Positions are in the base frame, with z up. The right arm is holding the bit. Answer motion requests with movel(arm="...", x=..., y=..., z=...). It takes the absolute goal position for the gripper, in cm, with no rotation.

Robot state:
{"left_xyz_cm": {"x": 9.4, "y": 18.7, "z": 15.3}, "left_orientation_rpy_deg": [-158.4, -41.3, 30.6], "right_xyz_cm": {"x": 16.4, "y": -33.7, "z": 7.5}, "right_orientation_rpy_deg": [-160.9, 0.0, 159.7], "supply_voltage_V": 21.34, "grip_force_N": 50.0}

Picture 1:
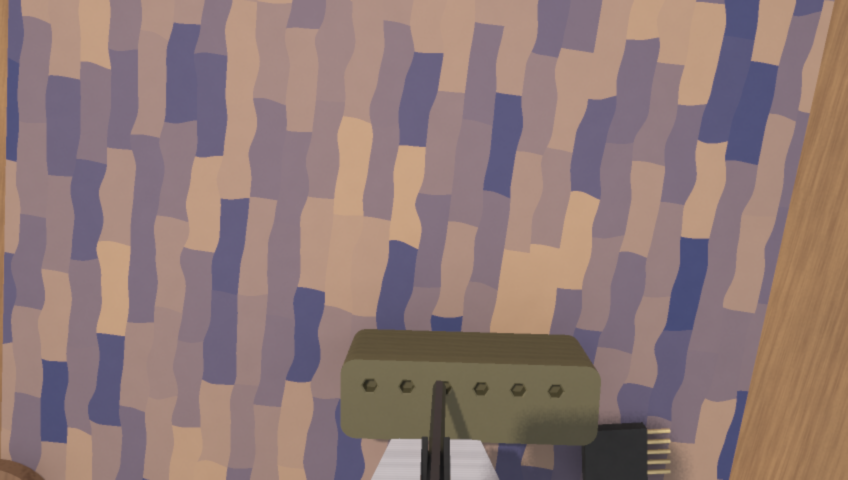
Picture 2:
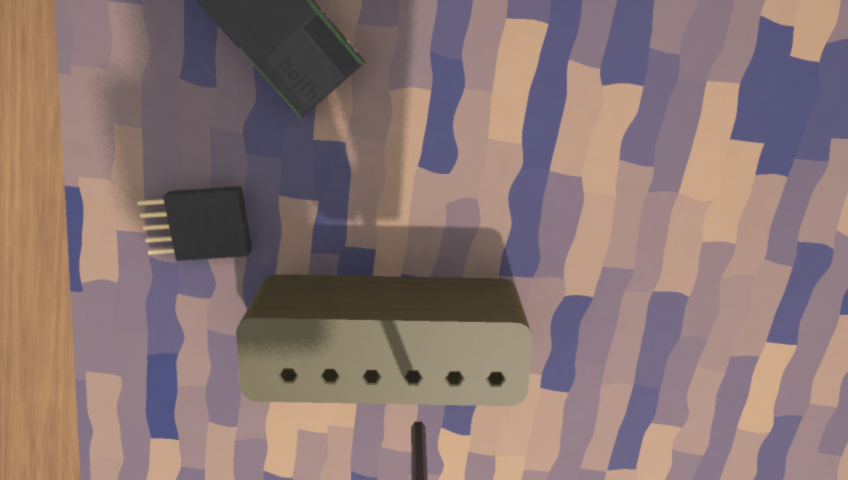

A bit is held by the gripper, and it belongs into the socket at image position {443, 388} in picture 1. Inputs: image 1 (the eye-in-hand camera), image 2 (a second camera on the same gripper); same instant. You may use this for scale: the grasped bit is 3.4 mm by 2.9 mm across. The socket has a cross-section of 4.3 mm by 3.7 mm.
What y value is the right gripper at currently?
-33.7 cm

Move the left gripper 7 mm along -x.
movel(arm="left", x=8.7, y=18.7, z=15.3)
